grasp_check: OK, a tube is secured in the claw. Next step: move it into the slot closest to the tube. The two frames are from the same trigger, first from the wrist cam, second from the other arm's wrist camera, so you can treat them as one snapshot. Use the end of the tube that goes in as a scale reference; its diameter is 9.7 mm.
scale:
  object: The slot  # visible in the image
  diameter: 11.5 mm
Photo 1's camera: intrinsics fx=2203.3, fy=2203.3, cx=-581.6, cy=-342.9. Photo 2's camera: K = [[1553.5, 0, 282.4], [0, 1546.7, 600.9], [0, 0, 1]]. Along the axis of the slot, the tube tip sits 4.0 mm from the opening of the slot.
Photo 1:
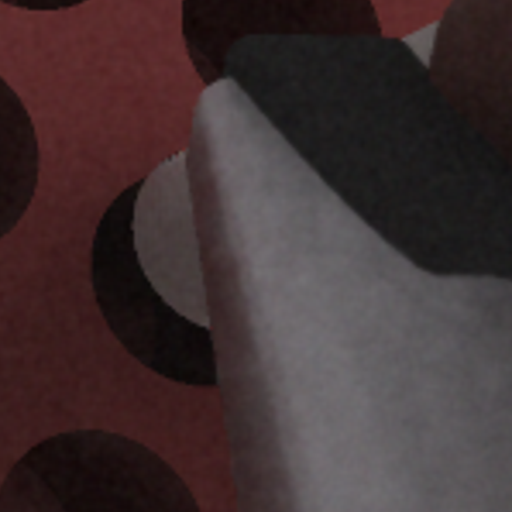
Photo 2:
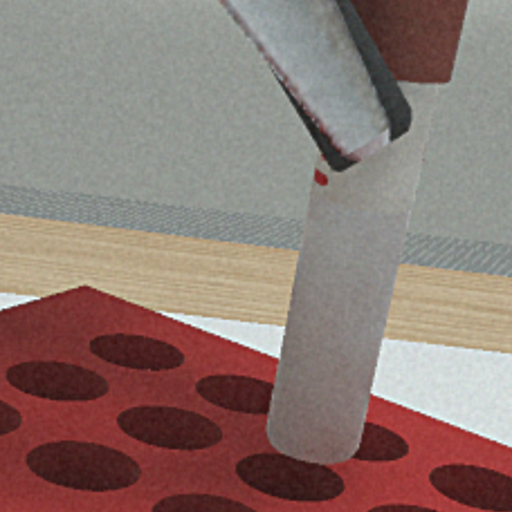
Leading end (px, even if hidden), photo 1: (217, 240)
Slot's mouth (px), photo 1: (195, 276)
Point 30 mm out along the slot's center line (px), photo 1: (446, 191)
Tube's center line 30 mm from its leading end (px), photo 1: (483, 140)
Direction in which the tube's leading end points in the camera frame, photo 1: [-0.03, 0.38, 0.92]
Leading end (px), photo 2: (310, 445)
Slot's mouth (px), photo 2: (290, 476)
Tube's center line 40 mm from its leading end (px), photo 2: (392, 44)
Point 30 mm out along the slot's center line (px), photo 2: (346, 193)
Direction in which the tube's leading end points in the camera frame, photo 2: [-0.18, 0.86, 0.48]
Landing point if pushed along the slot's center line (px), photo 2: (303, 479)
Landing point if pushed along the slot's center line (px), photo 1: (191, 249)
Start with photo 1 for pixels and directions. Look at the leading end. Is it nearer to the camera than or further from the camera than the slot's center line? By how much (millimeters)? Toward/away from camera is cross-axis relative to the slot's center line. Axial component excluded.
Further, 0.4 mm
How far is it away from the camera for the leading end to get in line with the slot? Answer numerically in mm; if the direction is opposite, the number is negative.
-0.4
